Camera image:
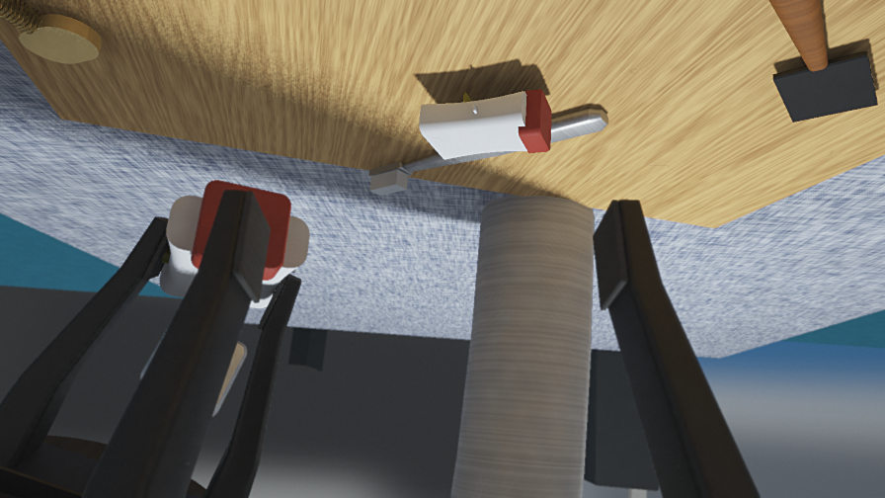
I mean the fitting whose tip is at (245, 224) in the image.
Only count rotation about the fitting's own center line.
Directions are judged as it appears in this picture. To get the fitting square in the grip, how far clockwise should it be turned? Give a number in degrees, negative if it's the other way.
+17
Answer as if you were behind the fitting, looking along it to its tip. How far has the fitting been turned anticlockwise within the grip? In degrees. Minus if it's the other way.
-17
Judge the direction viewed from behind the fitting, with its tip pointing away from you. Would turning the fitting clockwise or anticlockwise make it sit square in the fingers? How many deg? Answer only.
anticlockwise, 17 degrees
